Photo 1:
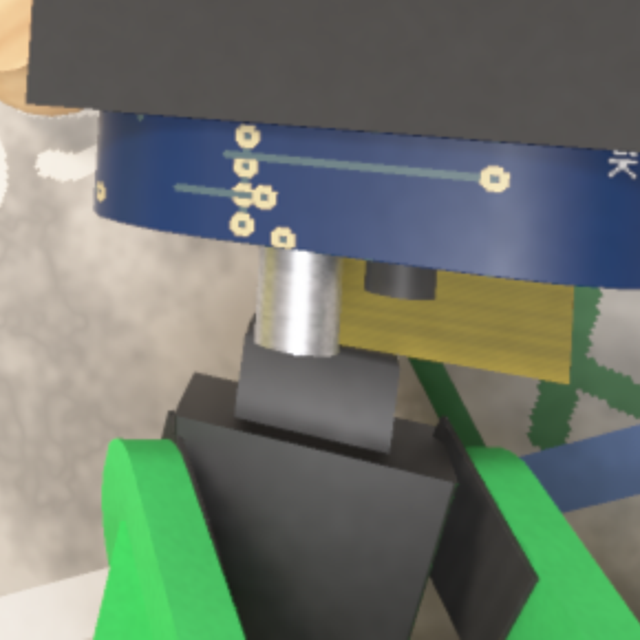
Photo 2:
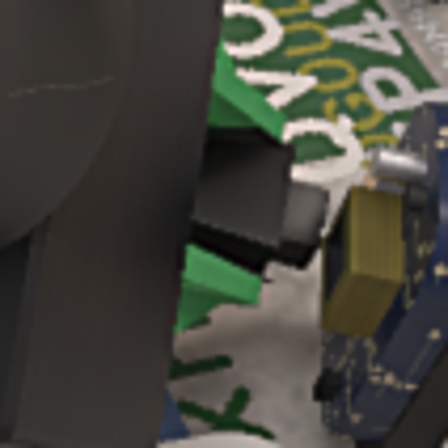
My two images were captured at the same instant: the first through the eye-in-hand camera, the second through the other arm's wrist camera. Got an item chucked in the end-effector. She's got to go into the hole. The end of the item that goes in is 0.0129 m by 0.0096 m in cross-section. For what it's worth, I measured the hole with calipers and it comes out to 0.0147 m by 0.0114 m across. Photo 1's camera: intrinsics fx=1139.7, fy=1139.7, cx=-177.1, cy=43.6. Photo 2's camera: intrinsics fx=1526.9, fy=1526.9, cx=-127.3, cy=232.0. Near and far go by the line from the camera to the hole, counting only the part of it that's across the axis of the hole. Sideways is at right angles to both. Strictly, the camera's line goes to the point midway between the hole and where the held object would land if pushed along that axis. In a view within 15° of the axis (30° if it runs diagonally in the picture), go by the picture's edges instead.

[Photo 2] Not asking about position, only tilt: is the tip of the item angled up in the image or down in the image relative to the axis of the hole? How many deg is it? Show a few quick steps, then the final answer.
Tip at x=318, y=230
20 mm back along its center line: x=213, y=203
If it were straight, that would be at x=212, y=208
The difference has a component of 5.5 px up in the image
At about 5.34 px/mm, that's 5.5 / 5.34 = 1.0 mm
Its back end leans asin(1.0 / 20) = 3° that way, so its tip points down in the image
Final answer: down, 3 degrees
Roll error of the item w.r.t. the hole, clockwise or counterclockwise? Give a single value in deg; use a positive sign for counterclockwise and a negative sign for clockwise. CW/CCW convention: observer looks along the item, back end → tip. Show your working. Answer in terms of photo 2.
Across its tip, its midline runs from x=314, y=258 to x=323, y=203
Matched to the hole, that would run from x=315, y=255 to x=321, y=206
So it's rolled about 10° clockwise
Final answer: -10
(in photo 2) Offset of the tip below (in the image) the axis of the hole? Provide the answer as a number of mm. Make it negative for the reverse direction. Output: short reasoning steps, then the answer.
Tip at x=318, y=230, hole at x=334, y=256
Gap along the axis ≈ 1.8 mm
Pushed straight in, it lands at x=328, y=232
Its miss has a component of 21.6 px up in the image
Scale that way ≈ 5.46 px/mm
Offset = 21.6 / 5.46 = 4.0 mm
Final answer: -4.0
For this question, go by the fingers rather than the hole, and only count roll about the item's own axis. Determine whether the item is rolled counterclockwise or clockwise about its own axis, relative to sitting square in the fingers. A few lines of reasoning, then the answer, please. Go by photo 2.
Across its tip, its midline runs from x=314, y=258 to x=323, y=203
Square in the fingers, that would run from x=310, y=262 to x=326, y=199
So it's rolled about 24° counterclockwise
Final answer: counterclockwise
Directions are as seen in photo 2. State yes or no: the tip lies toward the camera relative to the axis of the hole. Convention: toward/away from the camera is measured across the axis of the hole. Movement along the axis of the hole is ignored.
no
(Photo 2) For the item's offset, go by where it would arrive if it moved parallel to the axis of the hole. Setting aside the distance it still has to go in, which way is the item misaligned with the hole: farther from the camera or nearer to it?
Farther
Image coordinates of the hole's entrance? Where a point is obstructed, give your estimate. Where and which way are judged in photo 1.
x=427, y=340
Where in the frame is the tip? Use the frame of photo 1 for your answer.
x=321, y=334
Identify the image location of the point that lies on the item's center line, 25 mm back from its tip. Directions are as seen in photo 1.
x=287, y=598
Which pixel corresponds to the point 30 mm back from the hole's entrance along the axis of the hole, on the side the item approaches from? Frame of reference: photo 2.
x=170, y=221
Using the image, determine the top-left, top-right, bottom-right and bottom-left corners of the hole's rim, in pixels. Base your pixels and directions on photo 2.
x=345, y=205, x=344, y=268, x=324, y=306, x=325, y=244
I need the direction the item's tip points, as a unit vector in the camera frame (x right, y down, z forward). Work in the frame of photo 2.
[0.96, 0.26, -0.10]
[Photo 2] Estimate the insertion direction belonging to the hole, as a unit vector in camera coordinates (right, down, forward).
[0.98, 0.21, -0.07]
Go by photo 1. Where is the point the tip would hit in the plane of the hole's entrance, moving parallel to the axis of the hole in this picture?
x=322, y=315
